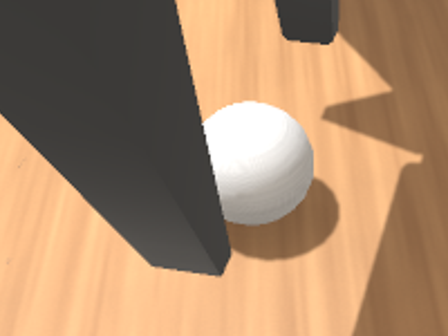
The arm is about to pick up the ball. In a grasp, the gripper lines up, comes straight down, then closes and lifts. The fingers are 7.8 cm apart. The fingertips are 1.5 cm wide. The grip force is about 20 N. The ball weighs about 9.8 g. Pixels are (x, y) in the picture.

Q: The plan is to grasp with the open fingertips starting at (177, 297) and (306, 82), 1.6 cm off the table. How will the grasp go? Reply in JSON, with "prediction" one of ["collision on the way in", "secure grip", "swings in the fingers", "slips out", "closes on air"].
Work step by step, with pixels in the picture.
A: Way in: clear.
The fingers overlap it by 1.6 cm from their tips.
Width at the pads: 3.0 cm
Once gripped, the pads press on it head-on.
Weight: about 9.8 g
Center of mass: (252, 163), 0.1 cm horizontally from the middle of where it's gripped
The pads can hold that.
Answer: {"prediction": "secure grip"}
